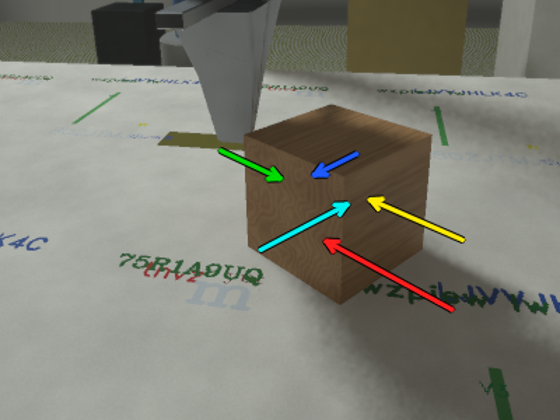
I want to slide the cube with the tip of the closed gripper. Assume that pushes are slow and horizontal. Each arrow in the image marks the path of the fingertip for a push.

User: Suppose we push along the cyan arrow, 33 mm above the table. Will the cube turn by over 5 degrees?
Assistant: Yes
